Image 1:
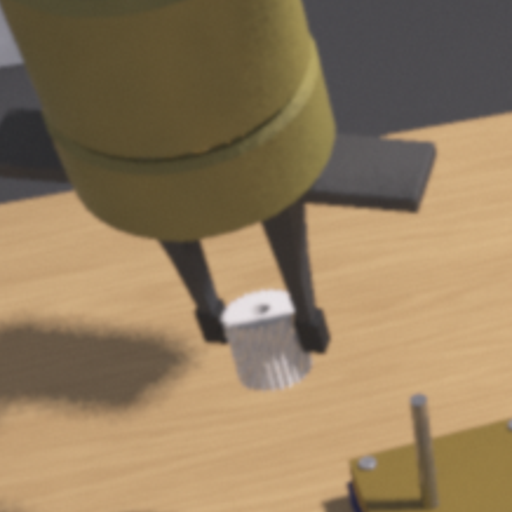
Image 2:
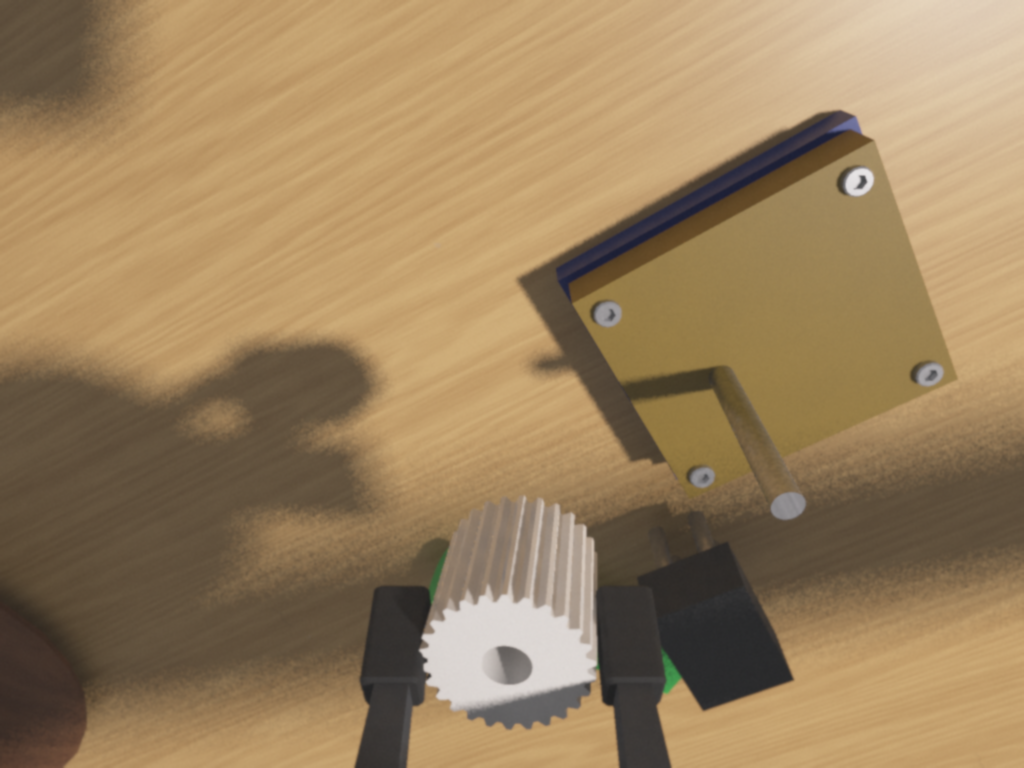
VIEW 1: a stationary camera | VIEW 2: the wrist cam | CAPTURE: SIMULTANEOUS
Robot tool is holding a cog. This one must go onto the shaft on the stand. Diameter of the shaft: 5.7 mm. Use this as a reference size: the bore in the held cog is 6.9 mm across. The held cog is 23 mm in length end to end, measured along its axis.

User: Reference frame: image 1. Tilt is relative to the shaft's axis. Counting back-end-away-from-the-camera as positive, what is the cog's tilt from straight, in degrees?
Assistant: 6 degrees
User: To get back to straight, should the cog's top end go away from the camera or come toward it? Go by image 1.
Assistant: Toward
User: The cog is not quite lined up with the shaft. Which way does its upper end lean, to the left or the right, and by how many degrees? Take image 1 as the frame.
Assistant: To the left, 4°
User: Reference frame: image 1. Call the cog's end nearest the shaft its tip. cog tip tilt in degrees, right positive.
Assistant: 4
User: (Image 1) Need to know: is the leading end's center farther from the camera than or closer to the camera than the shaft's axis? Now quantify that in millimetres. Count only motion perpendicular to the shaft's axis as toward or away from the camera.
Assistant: 14 mm farther
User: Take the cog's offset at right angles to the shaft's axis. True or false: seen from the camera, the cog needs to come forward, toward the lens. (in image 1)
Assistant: True
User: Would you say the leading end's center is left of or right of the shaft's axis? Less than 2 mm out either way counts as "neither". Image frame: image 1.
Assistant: Left
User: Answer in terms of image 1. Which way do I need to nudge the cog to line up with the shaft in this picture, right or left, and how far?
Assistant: Right, 43 mm
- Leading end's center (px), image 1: [275, 370]
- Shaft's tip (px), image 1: [418, 399]
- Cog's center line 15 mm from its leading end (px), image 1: [265, 330]
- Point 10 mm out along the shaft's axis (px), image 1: [415, 375]
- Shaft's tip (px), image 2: [788, 506]
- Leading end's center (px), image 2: [523, 557]
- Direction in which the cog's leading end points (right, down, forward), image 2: [0.11, -0.41, 0.90]
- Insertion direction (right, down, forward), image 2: [0.00, -0.48, 0.88]
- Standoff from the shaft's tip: 9 mm
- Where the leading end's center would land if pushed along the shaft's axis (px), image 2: [522, 521]
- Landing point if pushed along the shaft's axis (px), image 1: [279, 392]
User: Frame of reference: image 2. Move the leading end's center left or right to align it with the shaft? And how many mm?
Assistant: 44 mm right
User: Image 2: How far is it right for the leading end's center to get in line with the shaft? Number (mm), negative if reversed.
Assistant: +44
